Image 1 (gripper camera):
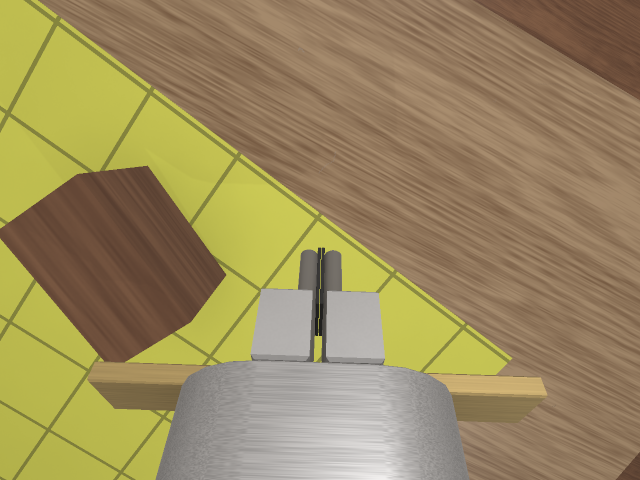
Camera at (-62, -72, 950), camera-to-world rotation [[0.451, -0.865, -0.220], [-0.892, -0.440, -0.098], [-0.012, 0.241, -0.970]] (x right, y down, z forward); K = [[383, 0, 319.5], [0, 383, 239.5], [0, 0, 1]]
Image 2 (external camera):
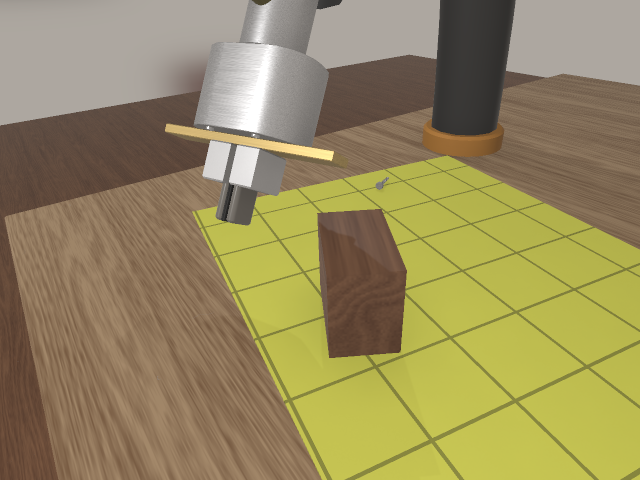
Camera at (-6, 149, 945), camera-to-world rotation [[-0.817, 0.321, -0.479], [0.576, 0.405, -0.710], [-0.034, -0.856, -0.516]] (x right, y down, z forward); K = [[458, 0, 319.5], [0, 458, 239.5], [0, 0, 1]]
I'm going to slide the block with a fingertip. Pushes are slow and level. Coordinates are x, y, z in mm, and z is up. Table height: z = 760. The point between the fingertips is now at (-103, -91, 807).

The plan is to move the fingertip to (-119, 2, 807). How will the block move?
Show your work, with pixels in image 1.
The push goes from (320, 265) to (78, 192).
In image 1, it goes mostly left.
The center of mass is at (131, 257). Projected to the push's height, it's at (106, 271).
The push's line passes above the center of mass.
Pushing left, above the center of mass, turns it counterclockwise.
Answer: It slides, and turns counterclockwise by about 20° (seen from above).
